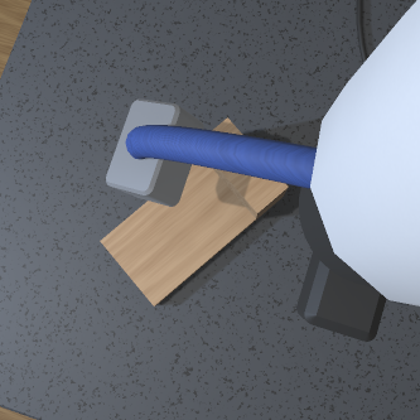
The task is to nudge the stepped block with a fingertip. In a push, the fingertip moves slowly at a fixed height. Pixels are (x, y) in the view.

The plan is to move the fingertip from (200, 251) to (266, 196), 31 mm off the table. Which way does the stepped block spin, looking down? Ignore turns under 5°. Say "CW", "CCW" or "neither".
CCW
